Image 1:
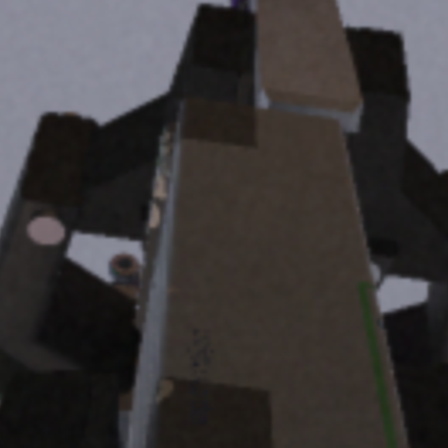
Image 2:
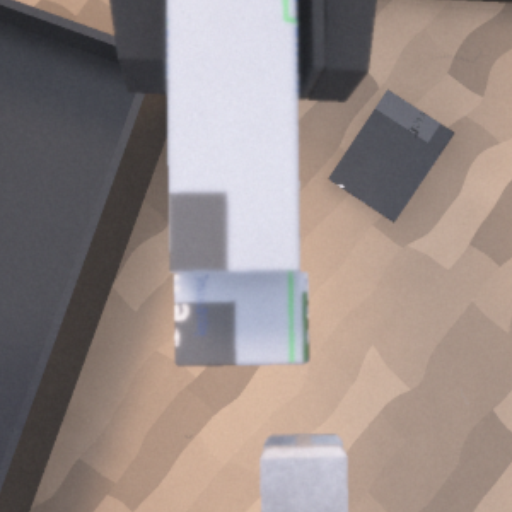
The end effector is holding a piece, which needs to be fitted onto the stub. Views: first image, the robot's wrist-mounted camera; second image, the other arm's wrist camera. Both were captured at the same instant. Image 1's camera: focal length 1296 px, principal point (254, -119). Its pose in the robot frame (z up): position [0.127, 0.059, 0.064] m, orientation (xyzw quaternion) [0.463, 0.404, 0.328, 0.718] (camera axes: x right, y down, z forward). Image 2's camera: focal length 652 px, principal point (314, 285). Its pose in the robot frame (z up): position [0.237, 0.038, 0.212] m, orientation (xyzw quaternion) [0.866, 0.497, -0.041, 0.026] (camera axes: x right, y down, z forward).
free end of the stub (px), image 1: (304, 146)
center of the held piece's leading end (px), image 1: (234, 206)
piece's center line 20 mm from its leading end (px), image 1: (235, 318)
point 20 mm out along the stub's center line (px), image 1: (316, 238)
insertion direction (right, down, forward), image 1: [-0.02, -0.23, 0.97]
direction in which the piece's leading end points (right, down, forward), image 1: [-0.02, -0.23, 0.97]
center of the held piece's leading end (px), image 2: (247, 359)
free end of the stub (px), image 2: (303, 440)
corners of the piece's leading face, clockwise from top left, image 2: (173, 366), (195, 355), (308, 353), (309, 364)
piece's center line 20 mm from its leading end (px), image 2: (245, 210)
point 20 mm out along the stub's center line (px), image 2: (301, 293)
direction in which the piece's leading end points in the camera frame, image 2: [0.02, 1.00, -0.03]
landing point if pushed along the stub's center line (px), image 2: (248, 445)
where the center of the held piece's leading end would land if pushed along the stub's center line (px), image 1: (233, 157)

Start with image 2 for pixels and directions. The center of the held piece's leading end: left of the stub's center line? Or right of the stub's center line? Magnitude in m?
0.0074 m left

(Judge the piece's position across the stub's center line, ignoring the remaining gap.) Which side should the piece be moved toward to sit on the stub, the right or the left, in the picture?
right

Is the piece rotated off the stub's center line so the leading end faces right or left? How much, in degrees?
0°

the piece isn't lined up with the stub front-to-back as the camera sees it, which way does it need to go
back, away from the camera

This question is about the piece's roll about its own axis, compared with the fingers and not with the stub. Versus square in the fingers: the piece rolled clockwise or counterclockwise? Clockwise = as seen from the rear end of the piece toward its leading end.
clockwise

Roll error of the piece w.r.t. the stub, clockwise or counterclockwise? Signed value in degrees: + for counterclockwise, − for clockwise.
0
